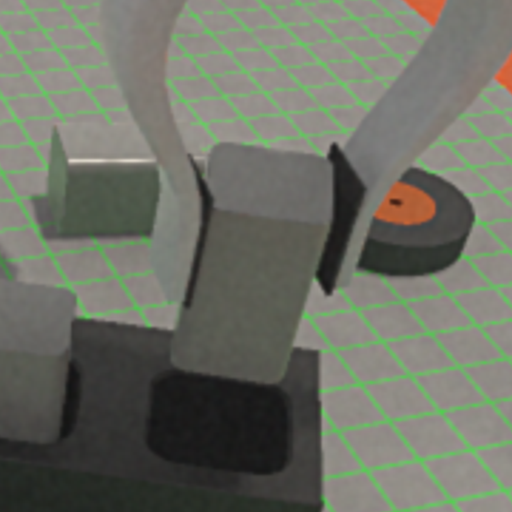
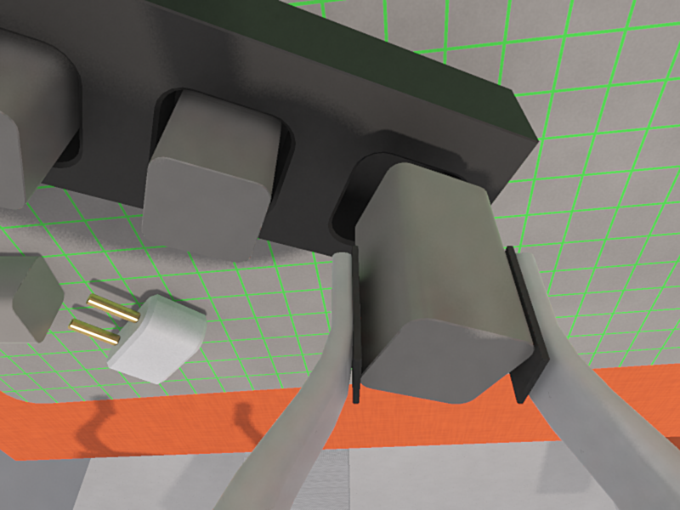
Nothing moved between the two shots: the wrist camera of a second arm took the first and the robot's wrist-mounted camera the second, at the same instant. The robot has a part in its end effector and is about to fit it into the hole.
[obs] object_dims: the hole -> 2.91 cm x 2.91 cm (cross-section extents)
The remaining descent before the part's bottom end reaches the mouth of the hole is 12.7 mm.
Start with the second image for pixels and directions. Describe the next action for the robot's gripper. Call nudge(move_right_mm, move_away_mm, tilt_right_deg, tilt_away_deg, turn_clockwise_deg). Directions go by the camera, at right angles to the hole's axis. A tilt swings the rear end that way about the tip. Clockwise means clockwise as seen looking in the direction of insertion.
nudge(-5.0, 9.2, 1, -2, -1)
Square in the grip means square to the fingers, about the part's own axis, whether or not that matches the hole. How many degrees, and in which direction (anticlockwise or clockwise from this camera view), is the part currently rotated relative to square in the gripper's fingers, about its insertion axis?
22°, clockwise
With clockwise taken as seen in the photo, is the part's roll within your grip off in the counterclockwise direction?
No
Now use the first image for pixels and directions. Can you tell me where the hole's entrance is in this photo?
(219, 419)
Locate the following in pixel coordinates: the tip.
(228, 341)
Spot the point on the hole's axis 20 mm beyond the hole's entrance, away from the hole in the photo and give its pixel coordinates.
(238, 344)
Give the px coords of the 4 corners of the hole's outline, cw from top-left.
(155, 368), (287, 386), (287, 476), (146, 455)
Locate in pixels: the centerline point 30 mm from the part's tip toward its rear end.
(260, 219)
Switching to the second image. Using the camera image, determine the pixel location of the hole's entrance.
(397, 211)
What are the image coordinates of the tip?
(419, 213)
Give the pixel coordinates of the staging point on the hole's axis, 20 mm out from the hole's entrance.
(405, 268)
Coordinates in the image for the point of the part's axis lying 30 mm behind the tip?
(436, 326)
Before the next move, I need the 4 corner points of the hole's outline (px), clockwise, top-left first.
(366, 148), (476, 184), (422, 261), (325, 236)
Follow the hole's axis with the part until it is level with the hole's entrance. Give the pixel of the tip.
(412, 179)
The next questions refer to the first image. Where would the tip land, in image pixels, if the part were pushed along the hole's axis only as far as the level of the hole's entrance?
(217, 388)
